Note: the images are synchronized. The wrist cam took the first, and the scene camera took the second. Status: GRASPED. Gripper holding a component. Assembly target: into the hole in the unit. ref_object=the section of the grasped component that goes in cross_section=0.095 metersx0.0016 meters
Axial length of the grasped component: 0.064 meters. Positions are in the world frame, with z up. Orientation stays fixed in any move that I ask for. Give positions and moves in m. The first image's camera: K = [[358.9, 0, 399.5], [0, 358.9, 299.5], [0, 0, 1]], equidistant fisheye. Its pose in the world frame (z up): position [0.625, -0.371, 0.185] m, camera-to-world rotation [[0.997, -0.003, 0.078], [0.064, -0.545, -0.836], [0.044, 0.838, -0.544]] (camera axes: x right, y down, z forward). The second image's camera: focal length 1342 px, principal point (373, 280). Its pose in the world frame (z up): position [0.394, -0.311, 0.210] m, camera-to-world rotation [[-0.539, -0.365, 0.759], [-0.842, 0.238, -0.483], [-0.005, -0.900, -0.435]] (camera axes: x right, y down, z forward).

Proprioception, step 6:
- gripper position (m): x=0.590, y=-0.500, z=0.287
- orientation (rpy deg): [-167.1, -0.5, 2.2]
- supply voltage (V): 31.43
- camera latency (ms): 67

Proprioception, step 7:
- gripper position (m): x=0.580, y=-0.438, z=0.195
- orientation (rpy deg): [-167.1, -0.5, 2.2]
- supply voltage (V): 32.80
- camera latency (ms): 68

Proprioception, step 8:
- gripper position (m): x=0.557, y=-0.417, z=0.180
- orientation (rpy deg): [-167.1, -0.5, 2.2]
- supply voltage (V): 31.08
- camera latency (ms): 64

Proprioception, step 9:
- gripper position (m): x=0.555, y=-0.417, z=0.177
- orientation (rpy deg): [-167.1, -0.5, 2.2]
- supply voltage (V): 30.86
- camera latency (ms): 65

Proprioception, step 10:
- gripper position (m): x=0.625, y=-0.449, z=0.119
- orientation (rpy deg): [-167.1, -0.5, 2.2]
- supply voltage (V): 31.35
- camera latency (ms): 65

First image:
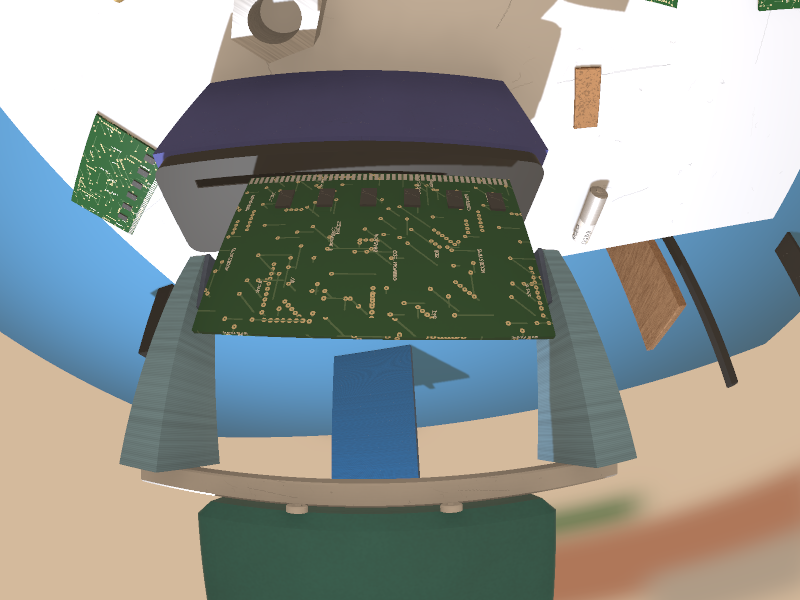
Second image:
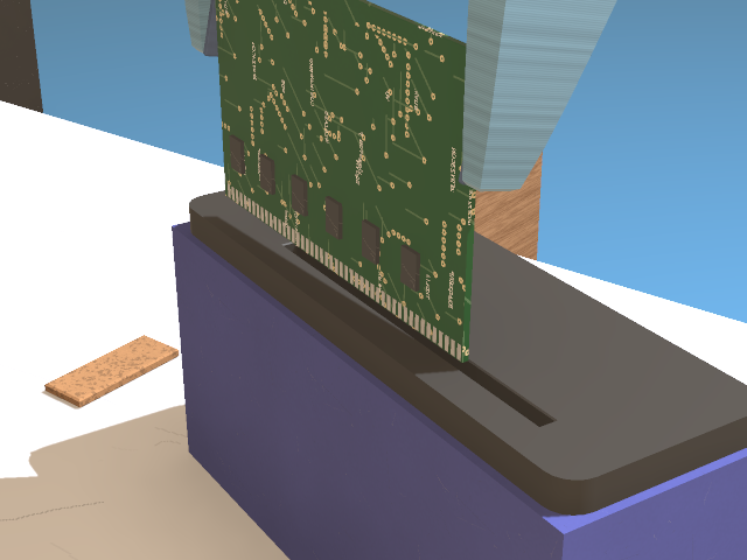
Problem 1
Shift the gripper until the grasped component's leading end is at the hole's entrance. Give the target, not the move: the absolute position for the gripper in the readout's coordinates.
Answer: x=0.602, y=-0.452, z=0.115
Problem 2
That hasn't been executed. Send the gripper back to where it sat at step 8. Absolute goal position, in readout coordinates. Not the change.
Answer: x=0.557, y=-0.417, z=0.180
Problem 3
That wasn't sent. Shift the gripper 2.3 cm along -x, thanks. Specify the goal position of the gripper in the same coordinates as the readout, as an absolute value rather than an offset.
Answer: x=0.602, y=-0.449, z=0.119
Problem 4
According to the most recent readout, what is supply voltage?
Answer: 31.35 V
